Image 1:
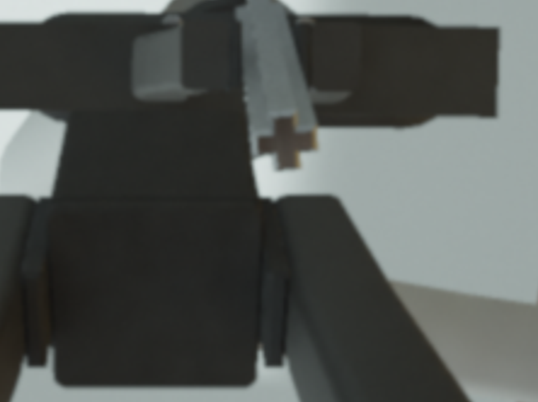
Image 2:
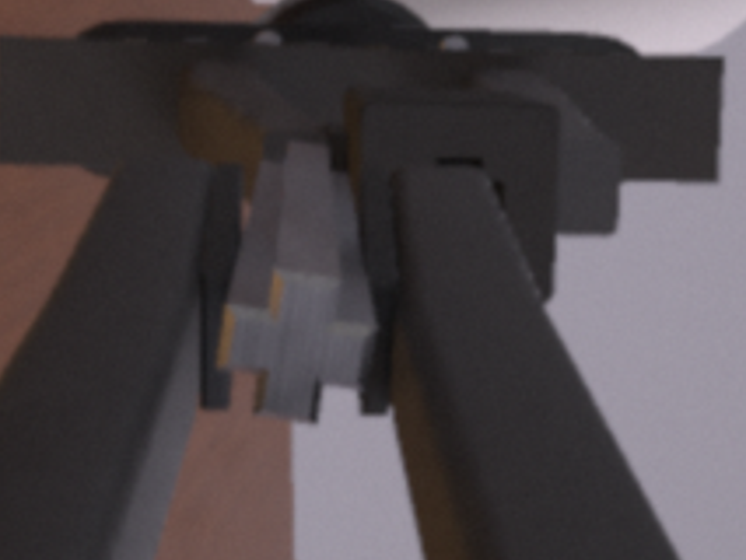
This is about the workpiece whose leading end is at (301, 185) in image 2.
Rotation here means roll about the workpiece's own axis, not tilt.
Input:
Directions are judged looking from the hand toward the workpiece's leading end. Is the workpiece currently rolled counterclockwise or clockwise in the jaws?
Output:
clockwise
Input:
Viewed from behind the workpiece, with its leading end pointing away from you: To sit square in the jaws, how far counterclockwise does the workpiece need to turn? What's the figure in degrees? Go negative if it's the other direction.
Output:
7
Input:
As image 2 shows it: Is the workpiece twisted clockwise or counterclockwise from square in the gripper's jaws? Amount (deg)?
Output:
7° clockwise
